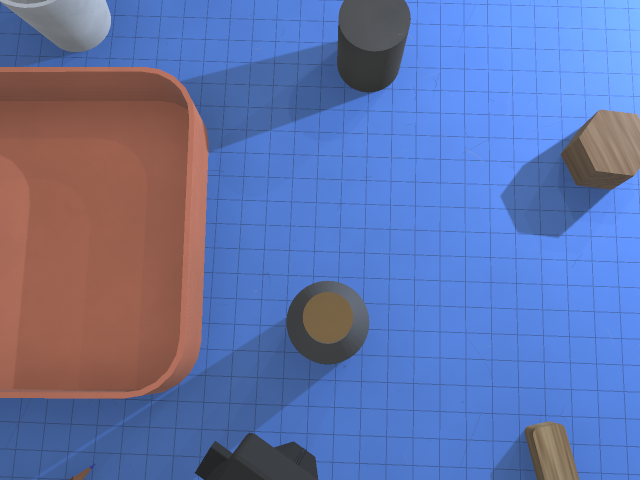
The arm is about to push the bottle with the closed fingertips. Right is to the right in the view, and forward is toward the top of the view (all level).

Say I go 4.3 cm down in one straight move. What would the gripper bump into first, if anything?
Nothing
